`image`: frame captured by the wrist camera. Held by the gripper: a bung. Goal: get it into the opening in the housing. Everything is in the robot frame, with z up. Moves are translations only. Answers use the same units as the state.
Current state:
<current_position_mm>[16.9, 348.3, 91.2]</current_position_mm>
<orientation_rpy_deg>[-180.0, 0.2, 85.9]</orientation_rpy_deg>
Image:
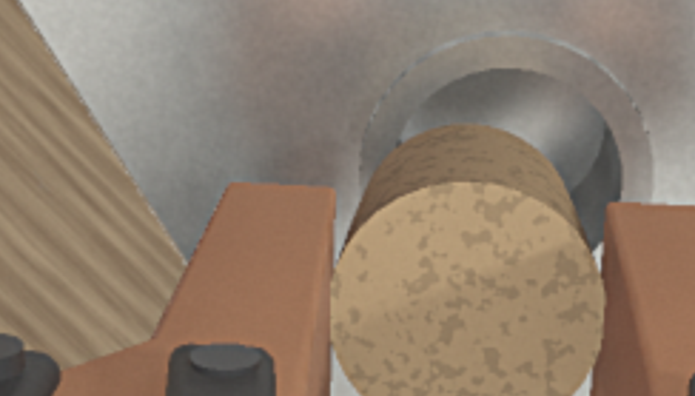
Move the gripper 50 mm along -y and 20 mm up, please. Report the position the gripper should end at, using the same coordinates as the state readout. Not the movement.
[16.9, 298.3, 111.2]
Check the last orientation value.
[-180.0, 0.2, 85.9]
